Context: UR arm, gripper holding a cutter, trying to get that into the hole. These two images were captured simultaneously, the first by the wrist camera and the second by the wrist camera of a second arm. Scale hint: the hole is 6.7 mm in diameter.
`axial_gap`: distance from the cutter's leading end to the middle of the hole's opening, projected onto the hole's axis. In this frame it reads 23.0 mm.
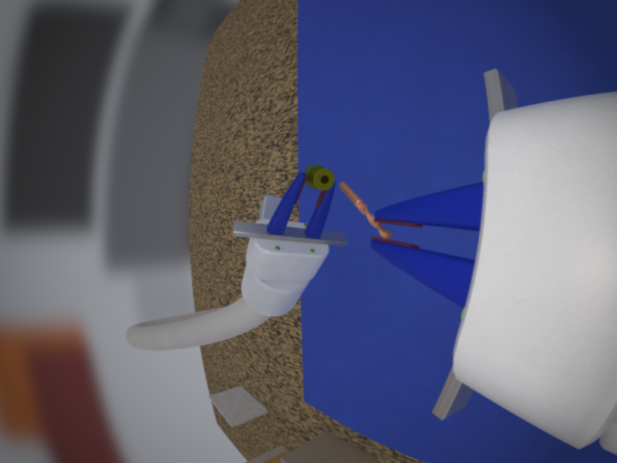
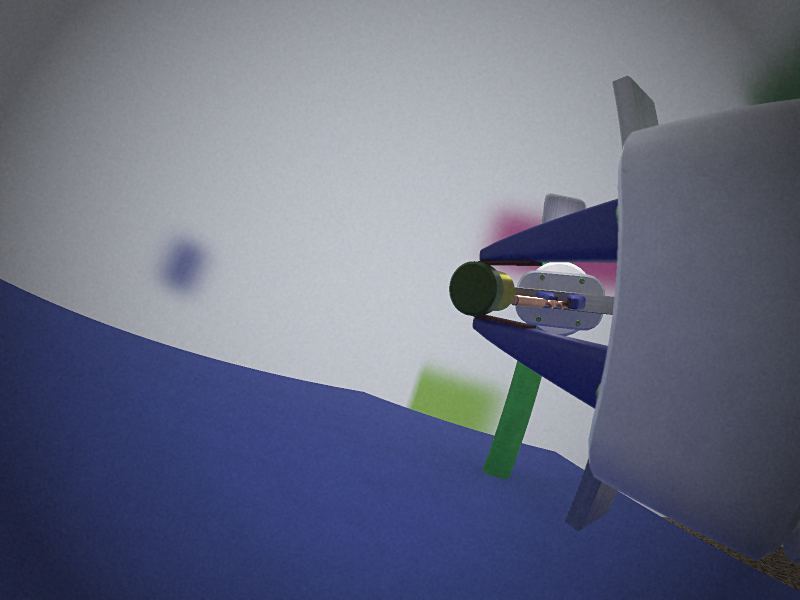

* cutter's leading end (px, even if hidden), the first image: (342, 184)
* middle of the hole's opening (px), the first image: (324, 179)
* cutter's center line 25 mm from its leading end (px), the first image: (358, 202)
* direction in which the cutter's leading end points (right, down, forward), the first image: [-0.27, -0.56, 0.78]
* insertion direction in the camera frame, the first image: [-0.32, -0.33, 0.89]
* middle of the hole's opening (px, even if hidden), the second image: (496, 291)
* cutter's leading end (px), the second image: (513, 300)
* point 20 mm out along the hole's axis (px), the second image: (513, 292)
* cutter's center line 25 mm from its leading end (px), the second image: (539, 302)
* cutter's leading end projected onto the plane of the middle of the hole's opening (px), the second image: (495, 299)
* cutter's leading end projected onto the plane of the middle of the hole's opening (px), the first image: (329, 180)
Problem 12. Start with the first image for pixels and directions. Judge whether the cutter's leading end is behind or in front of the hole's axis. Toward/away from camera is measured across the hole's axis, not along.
behind
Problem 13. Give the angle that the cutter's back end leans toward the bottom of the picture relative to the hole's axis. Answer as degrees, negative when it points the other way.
15
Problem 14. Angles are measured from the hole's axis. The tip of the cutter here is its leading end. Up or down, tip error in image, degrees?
Up 15°
